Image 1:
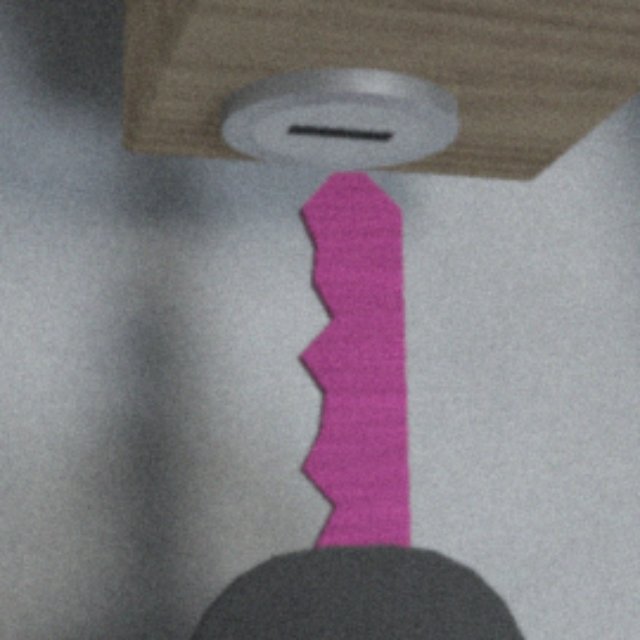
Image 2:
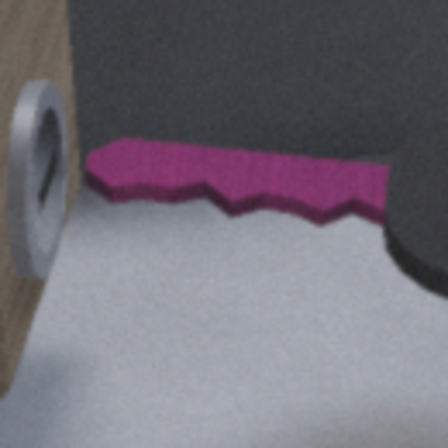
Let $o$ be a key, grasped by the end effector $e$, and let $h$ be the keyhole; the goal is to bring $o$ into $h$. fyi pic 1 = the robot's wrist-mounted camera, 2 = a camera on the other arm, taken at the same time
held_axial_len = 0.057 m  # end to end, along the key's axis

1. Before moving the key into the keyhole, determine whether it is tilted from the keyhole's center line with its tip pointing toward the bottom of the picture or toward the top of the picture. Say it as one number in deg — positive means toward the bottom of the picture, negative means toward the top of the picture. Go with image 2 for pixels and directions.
-3

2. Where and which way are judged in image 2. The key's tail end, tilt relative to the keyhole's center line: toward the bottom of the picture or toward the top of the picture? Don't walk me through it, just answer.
Down

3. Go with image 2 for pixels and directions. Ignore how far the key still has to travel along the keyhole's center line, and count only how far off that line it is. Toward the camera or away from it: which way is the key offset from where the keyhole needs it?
Toward

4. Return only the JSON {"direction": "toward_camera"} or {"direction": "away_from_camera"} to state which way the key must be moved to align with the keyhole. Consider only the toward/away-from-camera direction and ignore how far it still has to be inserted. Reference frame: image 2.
{"direction": "away_from_camera"}

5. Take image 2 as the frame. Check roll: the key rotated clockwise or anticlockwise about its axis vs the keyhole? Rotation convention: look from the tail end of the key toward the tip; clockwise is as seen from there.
Anticlockwise

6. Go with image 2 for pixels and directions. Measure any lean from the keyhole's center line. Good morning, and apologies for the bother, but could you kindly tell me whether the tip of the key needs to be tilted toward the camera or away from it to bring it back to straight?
Away
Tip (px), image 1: (347, 174)
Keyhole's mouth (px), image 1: (340, 132)
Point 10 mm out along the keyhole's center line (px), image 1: (341, 249)
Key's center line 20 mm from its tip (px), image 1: (352, 422)
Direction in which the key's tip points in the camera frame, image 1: [-0.03, -0.98, 0.19]
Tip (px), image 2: (87, 168)
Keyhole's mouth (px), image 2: (47, 180)
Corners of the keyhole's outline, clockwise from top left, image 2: (55, 146), (57, 167), (39, 215), (37, 194)
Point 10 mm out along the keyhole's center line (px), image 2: (147, 186)
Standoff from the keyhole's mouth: 4 mm
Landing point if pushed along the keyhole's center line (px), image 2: (46, 166)
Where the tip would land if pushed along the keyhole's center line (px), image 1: (346, 126)

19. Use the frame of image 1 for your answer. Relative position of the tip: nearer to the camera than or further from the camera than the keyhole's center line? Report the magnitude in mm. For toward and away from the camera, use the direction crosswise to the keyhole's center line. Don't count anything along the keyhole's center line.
Nearer, 2 mm

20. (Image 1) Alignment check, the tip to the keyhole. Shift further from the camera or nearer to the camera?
Further
